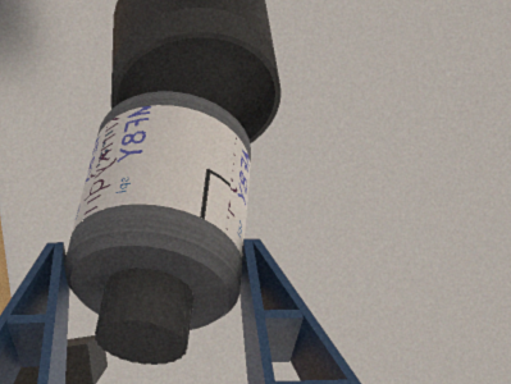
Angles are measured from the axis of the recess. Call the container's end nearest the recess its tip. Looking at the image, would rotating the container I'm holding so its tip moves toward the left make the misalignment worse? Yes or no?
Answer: No

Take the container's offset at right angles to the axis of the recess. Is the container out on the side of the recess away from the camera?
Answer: Yes

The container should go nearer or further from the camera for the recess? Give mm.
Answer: Nearer, 3.8 mm.

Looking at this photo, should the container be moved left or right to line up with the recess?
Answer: It should be moved right.

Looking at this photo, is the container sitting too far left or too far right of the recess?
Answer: It's sitting too far left.
